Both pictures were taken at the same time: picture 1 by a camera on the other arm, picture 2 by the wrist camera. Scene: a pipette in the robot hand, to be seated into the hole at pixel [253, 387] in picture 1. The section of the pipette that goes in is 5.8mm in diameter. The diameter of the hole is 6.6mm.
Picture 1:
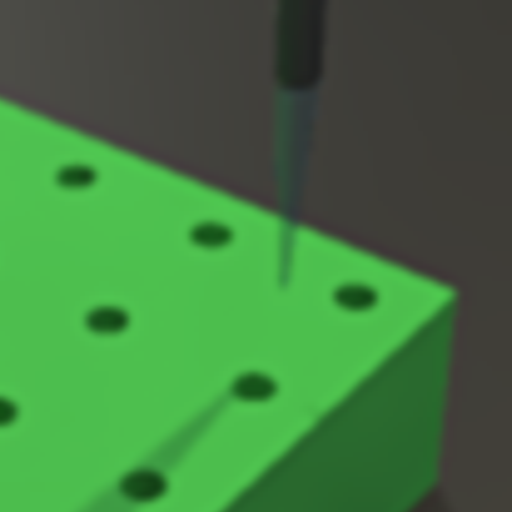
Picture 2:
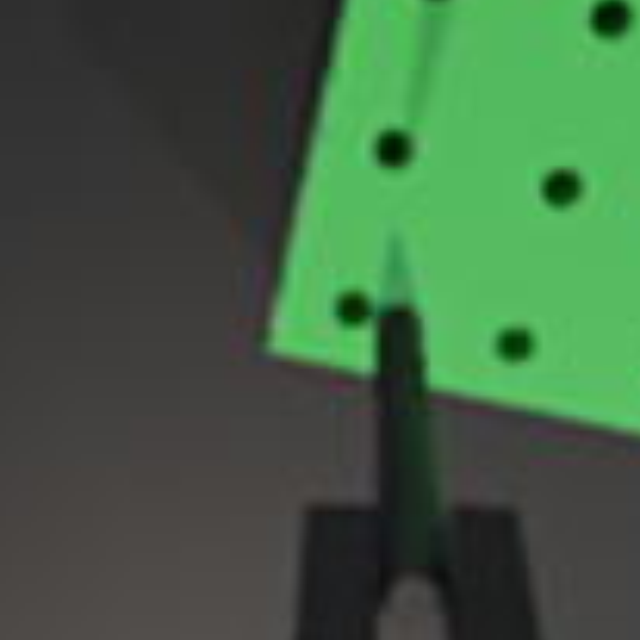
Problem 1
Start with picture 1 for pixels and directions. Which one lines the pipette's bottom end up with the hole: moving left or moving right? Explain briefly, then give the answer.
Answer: Tip at (283, 287), hole at (253, 387)
Gap along the axis ≈ 9.6 mm
Pushed straight in, it lands at (281, 344)
Its miss has a component of 25.6 px right
Scale that way ≈ 7.23 px/mm
Offset = 25.6 / 7.23 = 3.5 mm
=> Left
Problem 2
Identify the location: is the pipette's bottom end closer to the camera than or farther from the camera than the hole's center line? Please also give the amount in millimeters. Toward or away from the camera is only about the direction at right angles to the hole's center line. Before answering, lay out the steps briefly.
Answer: Picture 1: tip at (283, 287), hole at (253, 387)
Picture 2: tip at (394, 238), hole at (393, 149)
Let g be the gap along the axis, d the offset away from picture 1's camera, and s the offset to the right in picture 1
s ≈ 3.5 mm
In picture 1 it looks 13.6 mm out along the axis: 0.78 g + 0.63 d = 13.6
In picture 2 it looks 12.3 mm out along the axis: 0.25 g + 0.94 d + 0.24 s = 12.3
Solving: g = 9.7 mm, d = 9.6 mm
=> Farther, 9.6 mm
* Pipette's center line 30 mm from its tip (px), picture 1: (296, 94)
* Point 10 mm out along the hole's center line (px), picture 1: (256, 328)
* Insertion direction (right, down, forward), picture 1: [0.02, 0.72, 0.70]
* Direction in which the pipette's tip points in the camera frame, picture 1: [0.00, 0.73, 0.68]
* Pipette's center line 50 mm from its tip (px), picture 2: (401, 383)
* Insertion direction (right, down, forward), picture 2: [0.02, -0.38, 0.93]
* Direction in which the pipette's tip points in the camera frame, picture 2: [0.02, -0.40, 0.91]
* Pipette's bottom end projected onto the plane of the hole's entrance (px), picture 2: (393, 218)
